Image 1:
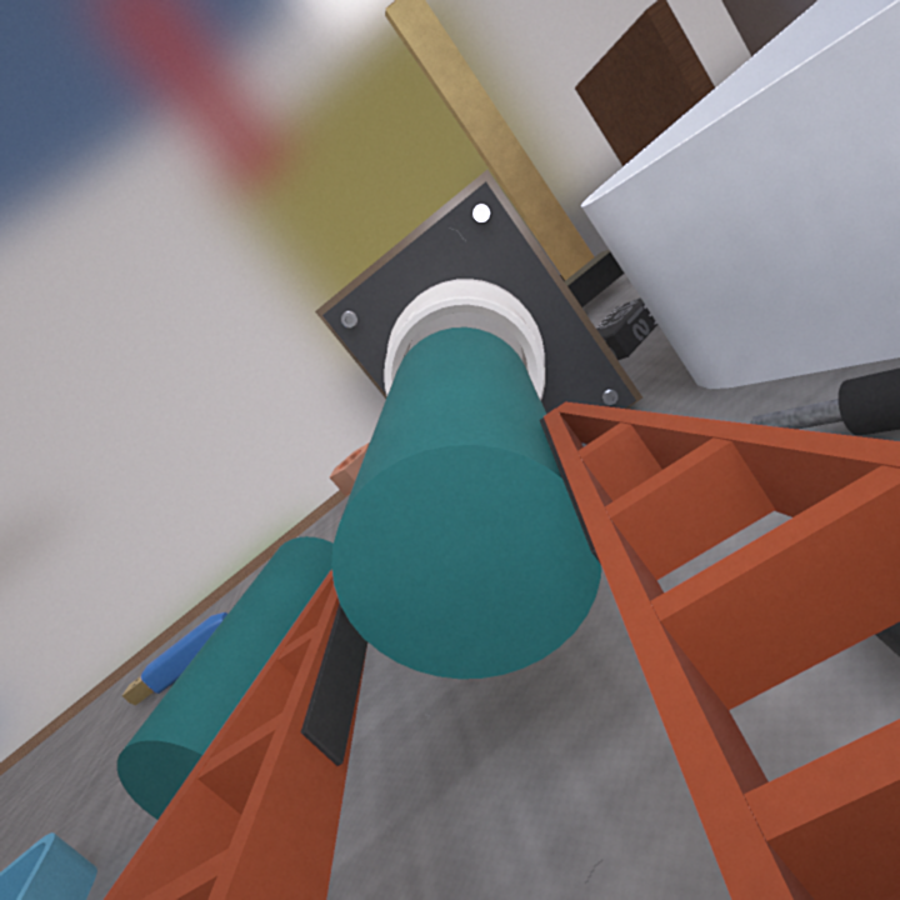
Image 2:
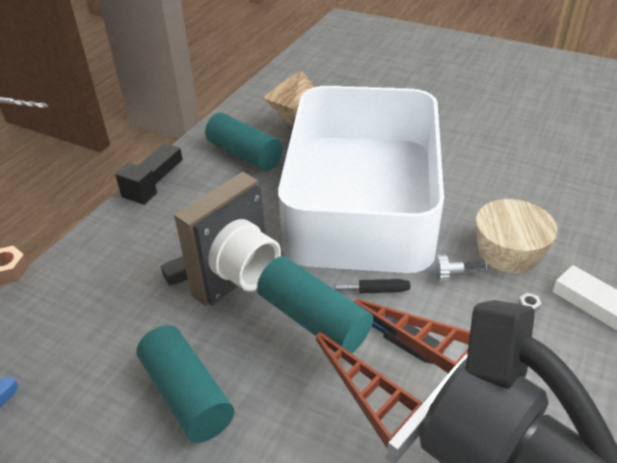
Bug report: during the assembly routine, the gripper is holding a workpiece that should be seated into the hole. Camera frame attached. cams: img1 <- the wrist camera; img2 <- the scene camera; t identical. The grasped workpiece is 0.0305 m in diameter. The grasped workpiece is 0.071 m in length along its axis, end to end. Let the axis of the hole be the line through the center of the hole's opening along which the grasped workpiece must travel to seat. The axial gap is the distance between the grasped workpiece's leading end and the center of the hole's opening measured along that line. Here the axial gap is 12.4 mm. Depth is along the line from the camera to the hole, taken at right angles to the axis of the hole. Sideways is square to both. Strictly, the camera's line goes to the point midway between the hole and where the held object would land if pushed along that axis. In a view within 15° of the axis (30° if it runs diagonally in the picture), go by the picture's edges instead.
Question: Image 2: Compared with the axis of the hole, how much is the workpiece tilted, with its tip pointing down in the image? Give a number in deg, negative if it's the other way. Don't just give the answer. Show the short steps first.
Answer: Tip at (273, 276)
50 mm back along its center line: (331, 316)
If it were straight, that would be at (331, 314)
The difference has a component of 1.9 px down in the image
At about 1.63 px/mm, that's 1.9 / 1.63 = 1.2 mm
Its back end leans asin(1.2 / 50) = 1° that way, so its tip points up in the image
=> -1

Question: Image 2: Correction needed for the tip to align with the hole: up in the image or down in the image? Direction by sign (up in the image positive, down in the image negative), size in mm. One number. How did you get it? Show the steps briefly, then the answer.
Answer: Tip at (273, 276), hole at (261, 266)
Gap along the axis ≈ 12.4 mm
Pushed straight in, it lands at (260, 267)
Its miss has a component of 1.8 px down in the image
Scale that way ≈ 1.51 px/mm
Offset = 1.8 / 1.51 = 1.2 mm
=> 1.2

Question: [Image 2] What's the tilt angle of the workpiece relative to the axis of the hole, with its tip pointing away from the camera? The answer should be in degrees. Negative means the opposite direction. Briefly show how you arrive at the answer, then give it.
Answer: Tip at (273, 276)
50 mm back along its center line: (331, 316)
If it were straight, that would be at (331, 314)
The difference has a component of 1.1 px away from the camera
At about 0.69 px/mm, that's 1.1 / 0.69 = 1.6 mm
Its back end leans asin(1.6 / 50) = 2° that way, so its tip points towards the camera
=> -2
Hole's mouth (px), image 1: (464, 379)
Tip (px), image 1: (461, 396)
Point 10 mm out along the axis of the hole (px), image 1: (463, 389)
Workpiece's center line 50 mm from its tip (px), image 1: (464, 493)
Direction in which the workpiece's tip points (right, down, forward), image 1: [0.01, -0.36, 0.93]
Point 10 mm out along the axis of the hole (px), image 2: (271, 273)
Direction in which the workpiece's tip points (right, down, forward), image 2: [-0.74, -0.46, 0.48]
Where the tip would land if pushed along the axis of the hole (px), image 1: (462, 384)
